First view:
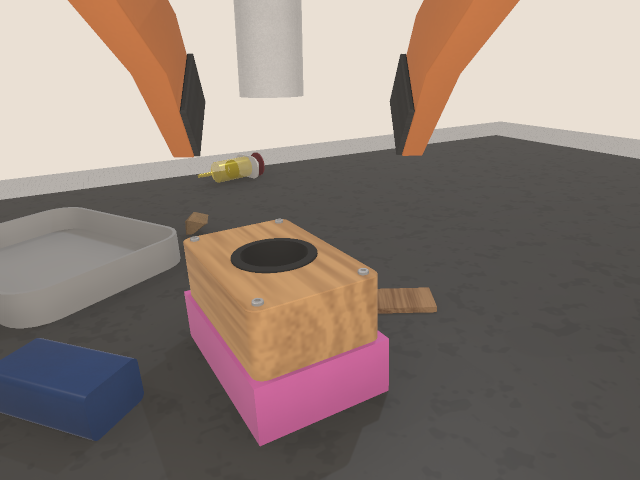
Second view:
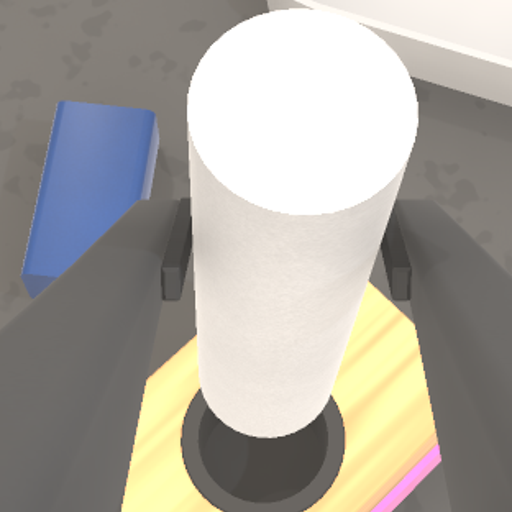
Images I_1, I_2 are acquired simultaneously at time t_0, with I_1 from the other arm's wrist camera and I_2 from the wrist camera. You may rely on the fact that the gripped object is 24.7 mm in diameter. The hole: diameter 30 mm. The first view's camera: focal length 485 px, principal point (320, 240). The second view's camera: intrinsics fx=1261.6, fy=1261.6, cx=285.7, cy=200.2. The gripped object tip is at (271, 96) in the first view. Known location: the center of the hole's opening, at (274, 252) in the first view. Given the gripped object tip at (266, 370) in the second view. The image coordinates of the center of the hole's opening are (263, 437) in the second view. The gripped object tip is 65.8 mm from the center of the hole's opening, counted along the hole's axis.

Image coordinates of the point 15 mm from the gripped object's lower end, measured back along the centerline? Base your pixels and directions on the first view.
(270, 54)
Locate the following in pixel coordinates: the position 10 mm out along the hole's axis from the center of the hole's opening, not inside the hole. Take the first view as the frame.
(272, 231)
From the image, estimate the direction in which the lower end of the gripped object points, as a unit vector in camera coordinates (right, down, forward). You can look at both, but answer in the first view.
[0.01, 0.94, 0.33]
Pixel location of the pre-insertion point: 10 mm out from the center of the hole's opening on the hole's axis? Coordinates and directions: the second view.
(263, 426)
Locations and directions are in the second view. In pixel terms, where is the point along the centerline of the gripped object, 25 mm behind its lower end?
(272, 328)
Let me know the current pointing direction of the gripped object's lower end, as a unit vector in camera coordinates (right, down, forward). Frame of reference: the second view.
[-0.05, 0.40, 0.92]
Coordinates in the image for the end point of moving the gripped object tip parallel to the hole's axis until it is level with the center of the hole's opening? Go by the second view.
(264, 455)
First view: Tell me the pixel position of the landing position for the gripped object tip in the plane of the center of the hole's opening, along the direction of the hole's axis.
(283, 253)
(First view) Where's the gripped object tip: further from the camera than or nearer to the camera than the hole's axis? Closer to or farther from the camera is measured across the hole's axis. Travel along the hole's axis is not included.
nearer
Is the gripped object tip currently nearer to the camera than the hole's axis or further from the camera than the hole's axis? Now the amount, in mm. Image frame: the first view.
1.1 mm nearer
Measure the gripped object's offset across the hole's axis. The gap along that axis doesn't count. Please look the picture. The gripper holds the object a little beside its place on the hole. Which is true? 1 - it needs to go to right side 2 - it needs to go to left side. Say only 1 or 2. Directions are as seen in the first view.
2
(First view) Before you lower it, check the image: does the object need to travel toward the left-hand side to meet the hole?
Yes
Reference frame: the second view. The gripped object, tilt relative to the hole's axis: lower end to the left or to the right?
left
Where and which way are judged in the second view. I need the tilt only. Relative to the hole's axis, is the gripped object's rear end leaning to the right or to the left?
right
